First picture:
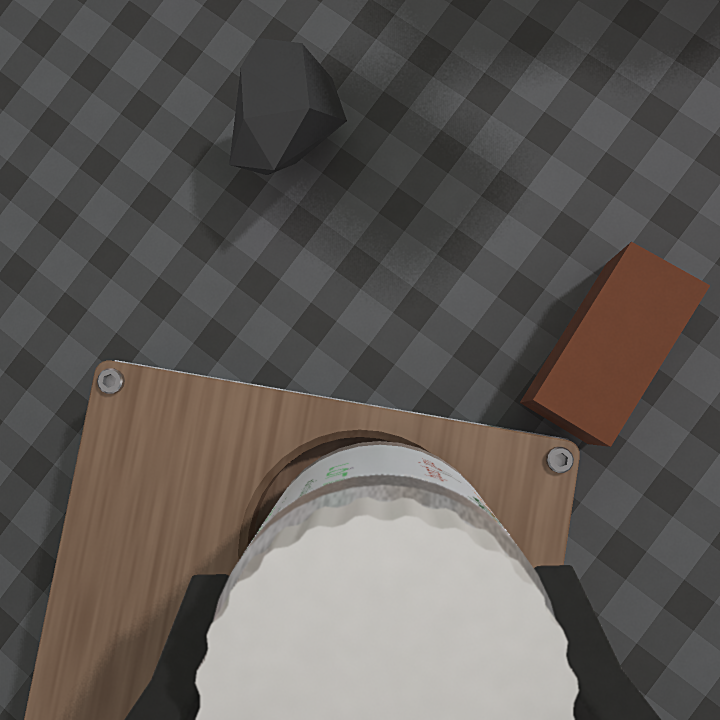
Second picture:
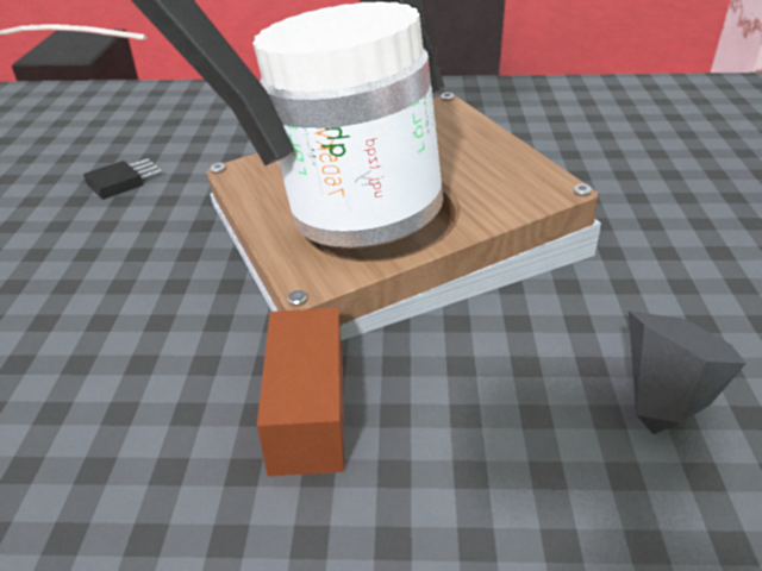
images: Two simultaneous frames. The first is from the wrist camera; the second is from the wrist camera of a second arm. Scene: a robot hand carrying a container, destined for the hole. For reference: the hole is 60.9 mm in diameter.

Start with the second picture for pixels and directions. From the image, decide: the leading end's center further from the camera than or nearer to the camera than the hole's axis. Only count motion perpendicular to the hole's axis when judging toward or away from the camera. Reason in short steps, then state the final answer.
Leading end at (368, 210), hole at (379, 212)
Gap along the axis ≈ 3.6 mm
Pushed straight in, it lands at (369, 217)
Its miss has a component of 4.1 px nearer to the camera
Scale that way ≈ 1.39 px/mm
Offset = 4.1 / 1.39 = 2.9 mm
Answer: nearer
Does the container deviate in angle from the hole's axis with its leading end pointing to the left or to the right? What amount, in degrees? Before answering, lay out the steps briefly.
Leading end at (368, 210)
50 mm back along its center line: (346, 88)
If it were straight, that would be at (353, 91)
The difference has a component of 5.7 px to the left
At about 2.83 px/mm, that's 5.7 / 2.83 = 2.0 mm
Its back end leans asin(2.0 / 50) = 2° that way, so its leading end points to the right
Answer: right, 2°
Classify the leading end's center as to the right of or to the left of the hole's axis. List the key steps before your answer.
Leading end at (368, 210), hole at (379, 212)
Gap along the axis ≈ 3.6 mm
Pushed straight in, it lands at (369, 217)
Its miss has a component of 10.7 px to the left
Scale that way ≈ 2.48 px/mm
Offset = 10.7 / 2.48 = 4.3 mm
Answer: left
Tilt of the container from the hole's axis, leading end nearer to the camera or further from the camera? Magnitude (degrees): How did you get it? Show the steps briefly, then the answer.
Leading end at (368, 210)
50 mm back along its center line: (346, 88)
If it were straight, that would be at (353, 91)
The difference has a component of 4.9 px further from the camera
At about 1.17 px/mm, that's 4.9 / 1.17 = 4.2 mm
Its back end leans asin(4.2 / 50) = 5° that way, so its leading end points nearer to the camera
Answer: nearer, 5°
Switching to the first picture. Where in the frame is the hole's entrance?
(360, 552)
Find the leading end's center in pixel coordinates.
(380, 554)
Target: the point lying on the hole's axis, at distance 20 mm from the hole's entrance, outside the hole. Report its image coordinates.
(358, 571)
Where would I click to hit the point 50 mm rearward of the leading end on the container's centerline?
(383, 640)
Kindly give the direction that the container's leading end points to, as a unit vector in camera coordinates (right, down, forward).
[0.03, -0.02, 1.00]
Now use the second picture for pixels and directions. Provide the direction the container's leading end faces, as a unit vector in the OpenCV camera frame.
[0.15, 0.81, 0.57]
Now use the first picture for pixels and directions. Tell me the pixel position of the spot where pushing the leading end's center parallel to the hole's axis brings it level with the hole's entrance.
(379, 551)
